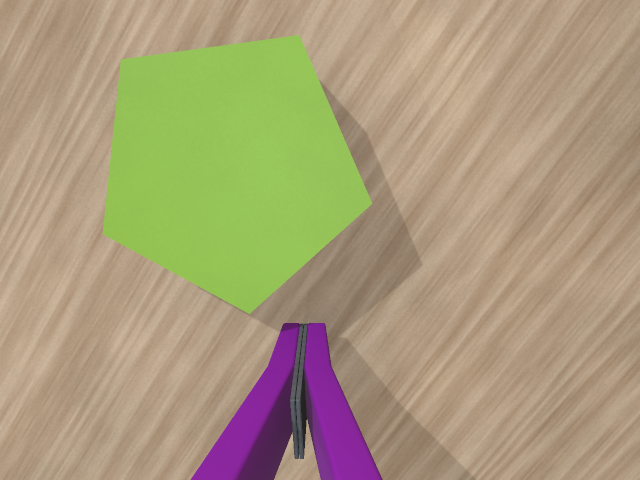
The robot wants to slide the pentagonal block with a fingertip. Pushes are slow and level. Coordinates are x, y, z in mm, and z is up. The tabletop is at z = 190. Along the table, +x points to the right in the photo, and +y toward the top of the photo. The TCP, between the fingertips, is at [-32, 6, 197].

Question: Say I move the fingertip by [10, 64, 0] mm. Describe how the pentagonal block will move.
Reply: It slides, and turns counterclockwise by about 30° (seen from above).

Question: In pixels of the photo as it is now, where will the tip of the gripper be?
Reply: [332, 165]
